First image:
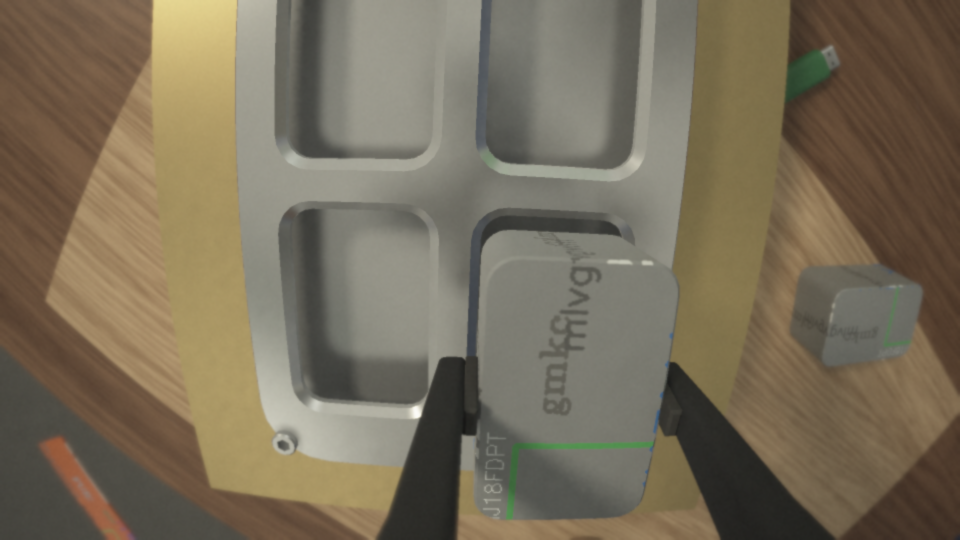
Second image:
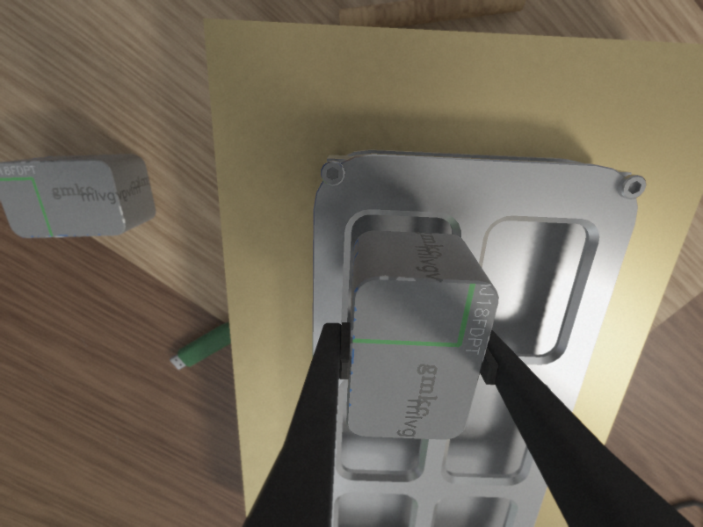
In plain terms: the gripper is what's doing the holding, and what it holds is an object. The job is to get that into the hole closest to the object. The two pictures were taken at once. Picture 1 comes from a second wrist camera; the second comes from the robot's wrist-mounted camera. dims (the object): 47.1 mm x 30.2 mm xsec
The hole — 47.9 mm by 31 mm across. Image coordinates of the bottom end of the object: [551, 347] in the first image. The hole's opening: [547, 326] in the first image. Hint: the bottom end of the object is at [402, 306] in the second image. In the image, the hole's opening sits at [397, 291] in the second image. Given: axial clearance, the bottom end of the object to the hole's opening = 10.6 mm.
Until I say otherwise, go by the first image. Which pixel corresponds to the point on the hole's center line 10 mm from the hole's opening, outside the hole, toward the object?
[553, 346]
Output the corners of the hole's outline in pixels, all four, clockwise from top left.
[481, 216], [629, 223], [600, 417], [472, 415]
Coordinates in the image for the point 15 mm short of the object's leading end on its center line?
[563, 378]
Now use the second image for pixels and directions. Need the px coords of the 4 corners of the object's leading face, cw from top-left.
[356, 230], [467, 235], [440, 369], [349, 365]
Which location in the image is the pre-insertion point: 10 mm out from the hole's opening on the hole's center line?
[401, 305]
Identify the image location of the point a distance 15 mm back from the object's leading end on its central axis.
[409, 339]
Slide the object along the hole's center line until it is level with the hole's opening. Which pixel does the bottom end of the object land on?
[398, 291]
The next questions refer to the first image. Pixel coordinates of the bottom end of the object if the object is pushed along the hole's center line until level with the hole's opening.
[545, 326]
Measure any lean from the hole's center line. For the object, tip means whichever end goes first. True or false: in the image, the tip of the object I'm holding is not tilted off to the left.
False
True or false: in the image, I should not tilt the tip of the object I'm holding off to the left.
True
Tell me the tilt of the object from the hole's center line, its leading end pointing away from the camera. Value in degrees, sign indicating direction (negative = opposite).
+5.1
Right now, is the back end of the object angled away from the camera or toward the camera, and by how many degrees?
Toward the camera, 5.1 degrees
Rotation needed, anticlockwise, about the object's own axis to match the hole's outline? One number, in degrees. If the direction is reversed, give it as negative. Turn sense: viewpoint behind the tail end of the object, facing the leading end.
0.0
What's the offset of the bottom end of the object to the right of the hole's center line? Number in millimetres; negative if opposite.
-0.3
